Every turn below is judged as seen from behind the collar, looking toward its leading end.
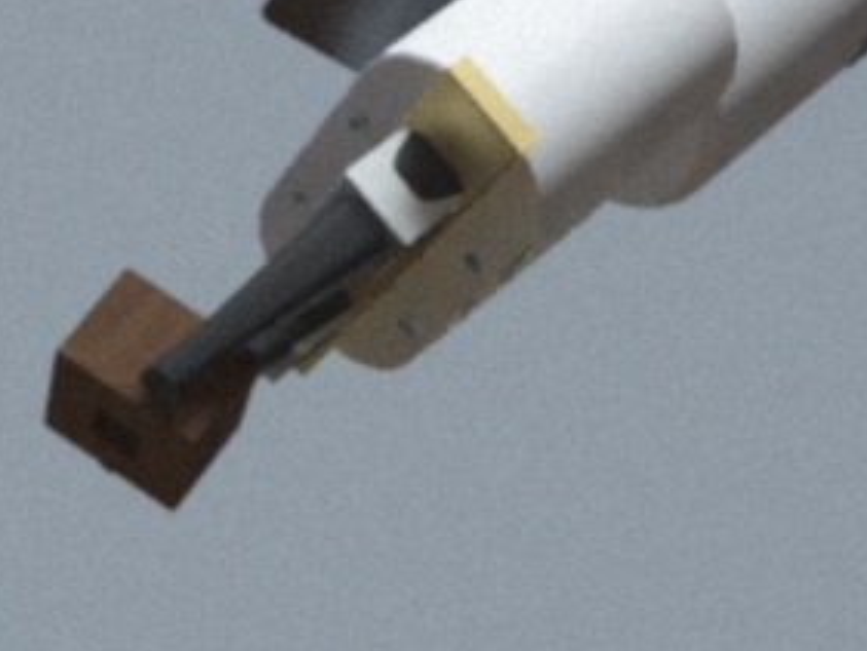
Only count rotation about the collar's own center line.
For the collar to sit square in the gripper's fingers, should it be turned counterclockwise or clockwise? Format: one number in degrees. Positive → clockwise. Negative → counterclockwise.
-11
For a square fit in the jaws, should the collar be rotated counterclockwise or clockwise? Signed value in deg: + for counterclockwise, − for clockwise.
11
